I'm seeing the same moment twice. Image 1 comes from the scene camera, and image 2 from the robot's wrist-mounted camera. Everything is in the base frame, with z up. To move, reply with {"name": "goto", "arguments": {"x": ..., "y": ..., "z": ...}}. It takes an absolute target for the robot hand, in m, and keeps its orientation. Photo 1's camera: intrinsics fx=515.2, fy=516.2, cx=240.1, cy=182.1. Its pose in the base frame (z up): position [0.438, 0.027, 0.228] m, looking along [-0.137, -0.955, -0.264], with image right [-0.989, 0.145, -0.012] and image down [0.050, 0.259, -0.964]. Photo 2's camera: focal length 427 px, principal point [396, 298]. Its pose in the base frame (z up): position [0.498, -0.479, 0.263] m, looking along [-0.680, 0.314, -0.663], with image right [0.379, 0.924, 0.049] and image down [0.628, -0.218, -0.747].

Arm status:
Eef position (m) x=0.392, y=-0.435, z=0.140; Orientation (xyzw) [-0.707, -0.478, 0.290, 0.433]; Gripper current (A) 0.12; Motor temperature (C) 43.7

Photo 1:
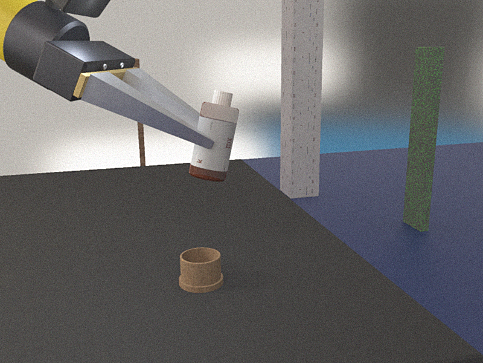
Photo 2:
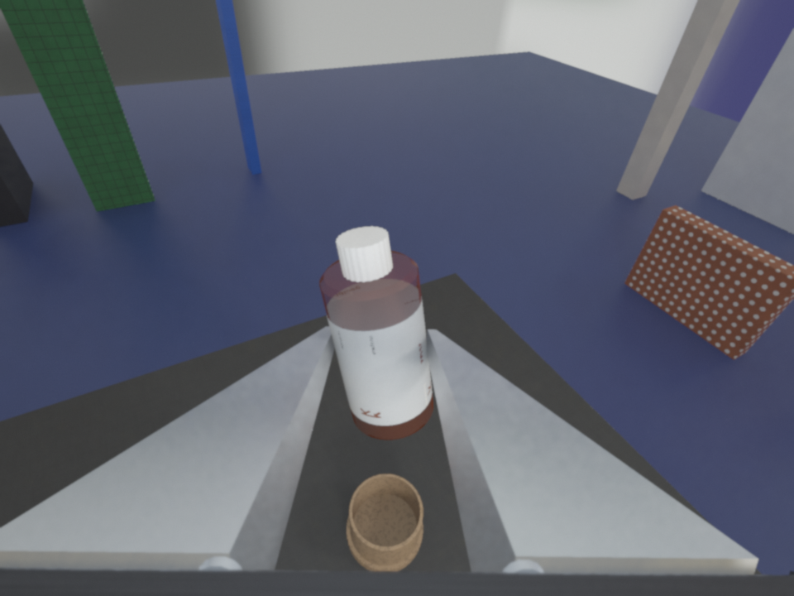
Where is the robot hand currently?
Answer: x=0.392, y=-0.435, z=0.140
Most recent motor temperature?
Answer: 43.7 C
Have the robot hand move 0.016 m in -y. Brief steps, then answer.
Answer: Now at x=0.392, y=-0.435, z=0.140
Move by x=0.000, y=-0.016, z=0.000
x: 0.392 + 0.000 = 0.392
y: -0.435 - 0.016 = -0.451
z: 0.140 + 0.000 = 0.140
Final answer: {"name": "goto", "arguments": {"x": 0.392, "y": -0.451, "z": 0.140}}
